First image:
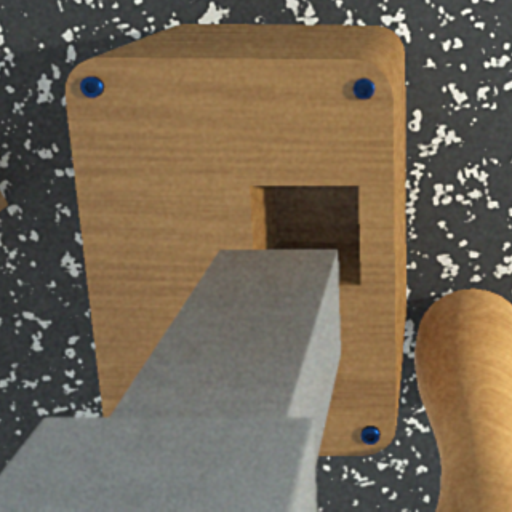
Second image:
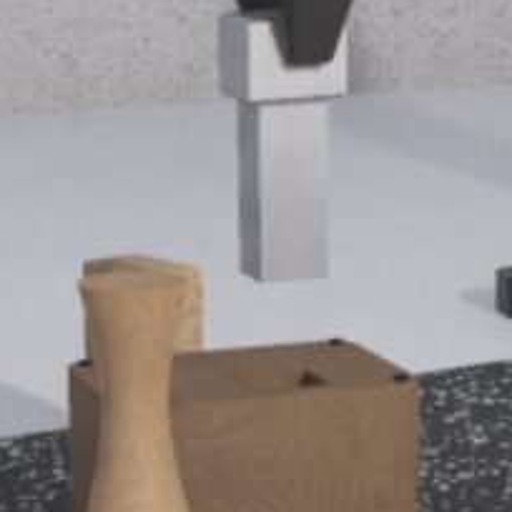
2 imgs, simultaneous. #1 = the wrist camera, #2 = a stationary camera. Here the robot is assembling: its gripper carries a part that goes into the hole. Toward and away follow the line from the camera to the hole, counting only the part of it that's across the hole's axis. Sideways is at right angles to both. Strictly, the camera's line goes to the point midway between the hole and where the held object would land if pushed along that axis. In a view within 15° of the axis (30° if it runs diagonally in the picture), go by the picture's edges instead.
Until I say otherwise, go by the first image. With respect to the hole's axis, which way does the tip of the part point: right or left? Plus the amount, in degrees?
0.3 degrees left
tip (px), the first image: [281, 302]
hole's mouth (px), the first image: [306, 236]
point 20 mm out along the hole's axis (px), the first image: [287, 281]
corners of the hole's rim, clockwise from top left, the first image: [249, 185], [358, 185], [360, 285], [255, 285]
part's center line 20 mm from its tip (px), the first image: [253, 371]
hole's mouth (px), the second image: [280, 379]
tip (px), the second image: [283, 275]
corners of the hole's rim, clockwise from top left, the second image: [231, 375], [304, 368], [331, 384], [256, 391]
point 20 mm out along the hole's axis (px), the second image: [280, 307]
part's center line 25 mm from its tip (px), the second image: [282, 182]
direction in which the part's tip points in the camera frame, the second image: [0.04, 0.95, 0.30]
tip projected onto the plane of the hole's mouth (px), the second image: [283, 380]
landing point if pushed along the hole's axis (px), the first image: [310, 233]
